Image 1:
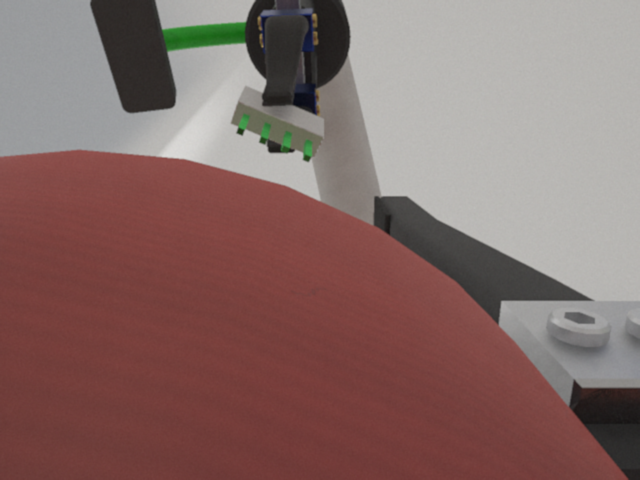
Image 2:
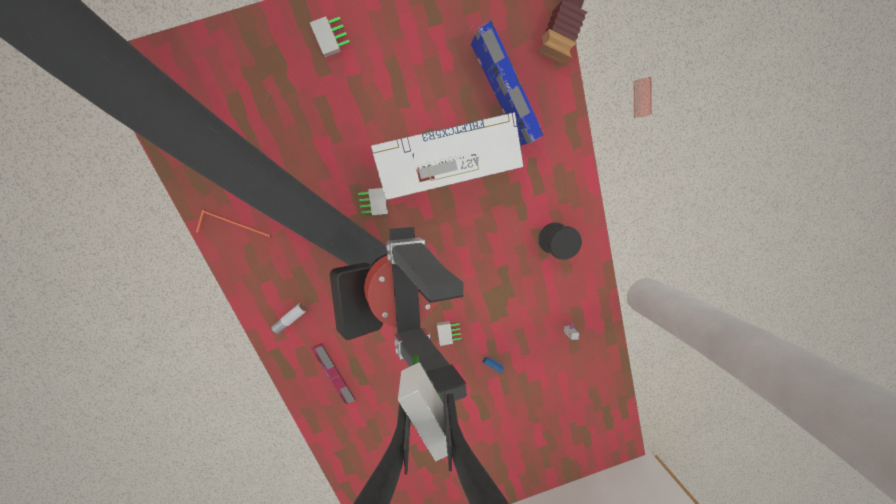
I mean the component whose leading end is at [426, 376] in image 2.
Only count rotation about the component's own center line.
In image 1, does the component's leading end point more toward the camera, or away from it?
Toward
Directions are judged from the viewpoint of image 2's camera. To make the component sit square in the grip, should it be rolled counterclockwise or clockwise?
Clockwise
